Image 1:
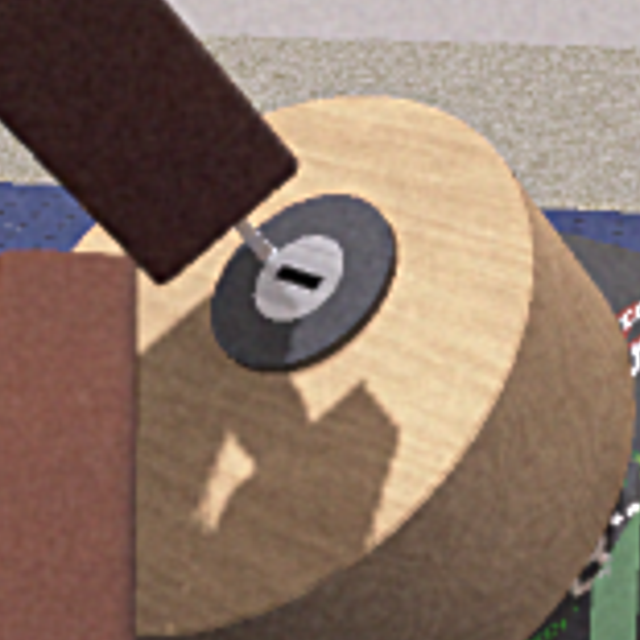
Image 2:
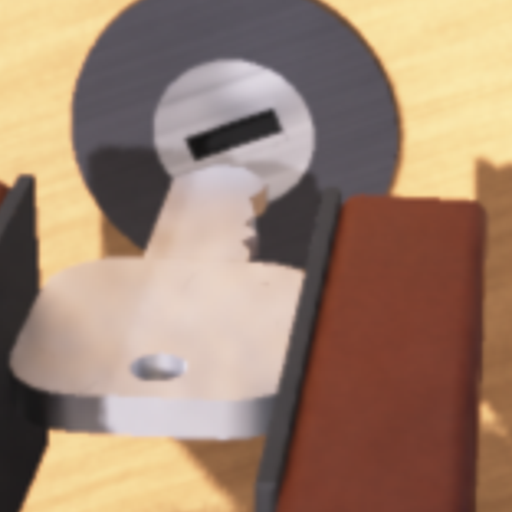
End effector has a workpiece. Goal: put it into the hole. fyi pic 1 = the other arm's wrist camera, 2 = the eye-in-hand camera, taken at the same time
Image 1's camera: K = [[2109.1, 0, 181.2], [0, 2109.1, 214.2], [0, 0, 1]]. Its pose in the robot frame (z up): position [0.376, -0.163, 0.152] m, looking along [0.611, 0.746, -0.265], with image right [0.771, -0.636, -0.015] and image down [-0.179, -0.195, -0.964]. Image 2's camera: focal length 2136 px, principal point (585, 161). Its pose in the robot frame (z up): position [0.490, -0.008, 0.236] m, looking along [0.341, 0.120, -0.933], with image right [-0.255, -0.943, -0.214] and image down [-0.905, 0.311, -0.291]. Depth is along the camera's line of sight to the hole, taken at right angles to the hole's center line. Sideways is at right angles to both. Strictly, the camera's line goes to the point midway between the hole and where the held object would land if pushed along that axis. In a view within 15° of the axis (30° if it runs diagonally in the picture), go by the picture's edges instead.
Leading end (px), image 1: (268, 255)
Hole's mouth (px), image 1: (298, 277)
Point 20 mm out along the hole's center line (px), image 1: (223, 192)
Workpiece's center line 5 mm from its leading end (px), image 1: (249, 233)
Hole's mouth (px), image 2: (233, 134)
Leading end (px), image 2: (227, 177)
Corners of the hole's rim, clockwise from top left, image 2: (183, 137), (273, 107), (284, 131), (195, 161)
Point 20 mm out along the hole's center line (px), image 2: (200, 231)
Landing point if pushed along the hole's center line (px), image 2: (238, 145)
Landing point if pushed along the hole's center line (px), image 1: (294, 284)
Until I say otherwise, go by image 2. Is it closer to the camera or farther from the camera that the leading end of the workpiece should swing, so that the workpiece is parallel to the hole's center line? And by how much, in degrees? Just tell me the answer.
Farther, 0.2°
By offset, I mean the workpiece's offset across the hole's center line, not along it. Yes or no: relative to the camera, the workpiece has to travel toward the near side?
Yes
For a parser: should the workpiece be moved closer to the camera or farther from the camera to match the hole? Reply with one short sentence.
It should be moved closer to the camera.
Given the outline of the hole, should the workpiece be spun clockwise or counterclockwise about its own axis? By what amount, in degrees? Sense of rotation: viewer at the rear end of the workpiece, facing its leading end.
Counterclockwise, 22.6°
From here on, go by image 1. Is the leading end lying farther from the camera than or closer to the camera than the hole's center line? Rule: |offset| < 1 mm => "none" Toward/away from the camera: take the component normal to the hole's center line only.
none
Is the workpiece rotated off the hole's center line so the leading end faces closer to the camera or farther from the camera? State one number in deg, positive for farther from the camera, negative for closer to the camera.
+0.1
